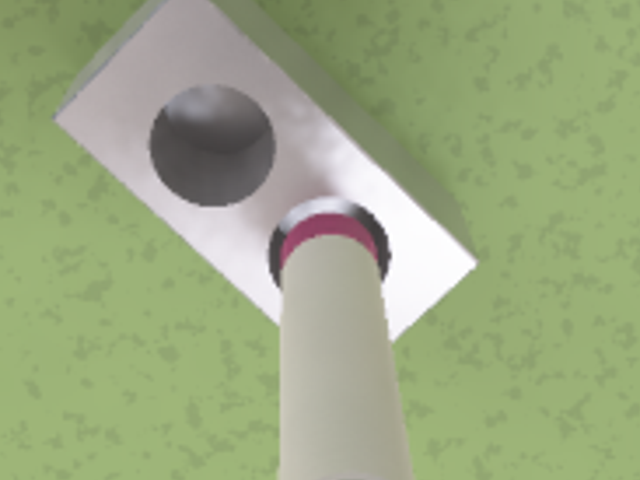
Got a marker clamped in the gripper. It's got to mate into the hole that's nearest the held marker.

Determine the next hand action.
It's lined up and straight, so slide it straight in.
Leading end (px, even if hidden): x=328, y=255
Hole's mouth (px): x=329, y=256
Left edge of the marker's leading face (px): x=286, y=258
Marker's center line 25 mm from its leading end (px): x=332, y=304
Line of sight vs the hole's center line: 19°
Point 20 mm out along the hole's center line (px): x=332, y=295
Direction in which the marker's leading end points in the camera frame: [0.00, -0.35, 0.94]
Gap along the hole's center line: 0.2 mm
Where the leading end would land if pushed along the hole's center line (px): x=328, y=255
